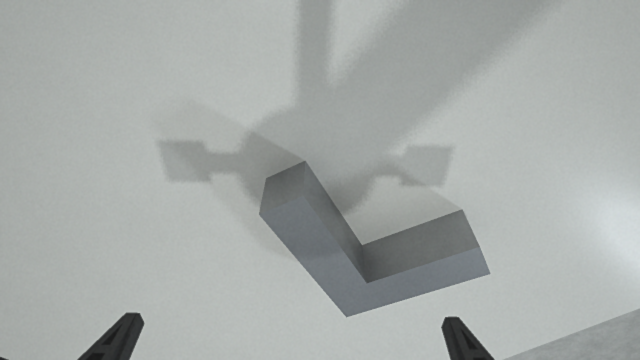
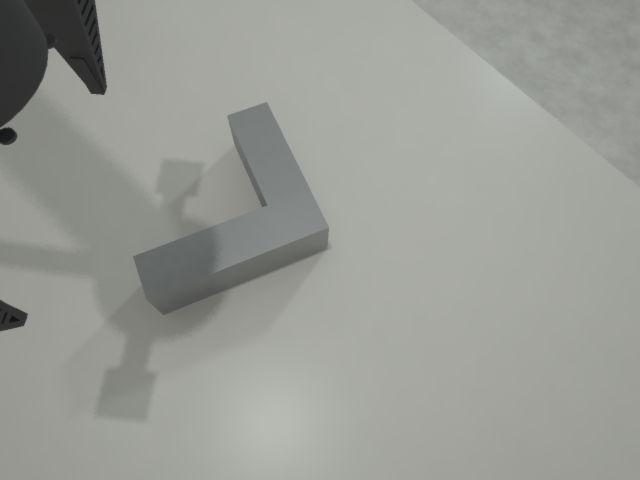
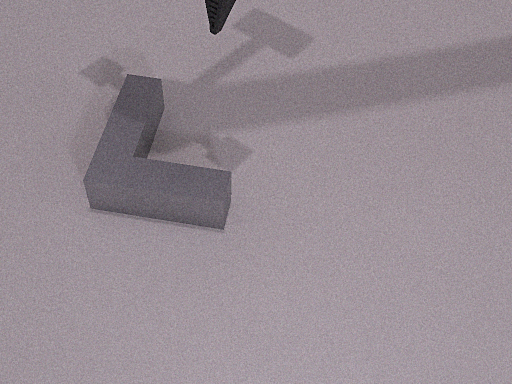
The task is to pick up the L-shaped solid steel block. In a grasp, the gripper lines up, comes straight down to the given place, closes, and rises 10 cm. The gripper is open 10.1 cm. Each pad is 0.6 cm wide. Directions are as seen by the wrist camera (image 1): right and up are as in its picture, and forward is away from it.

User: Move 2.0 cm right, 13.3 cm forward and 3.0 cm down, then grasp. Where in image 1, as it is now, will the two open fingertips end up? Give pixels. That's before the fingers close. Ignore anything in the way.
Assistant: [263, 289] and [407, 291]

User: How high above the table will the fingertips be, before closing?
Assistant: 1.4 cm

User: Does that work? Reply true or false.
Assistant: false

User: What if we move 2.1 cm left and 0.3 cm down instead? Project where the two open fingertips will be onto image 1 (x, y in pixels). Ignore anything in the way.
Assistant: [80, 327] and [380, 331]

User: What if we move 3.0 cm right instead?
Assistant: [232, 318] and [530, 322]
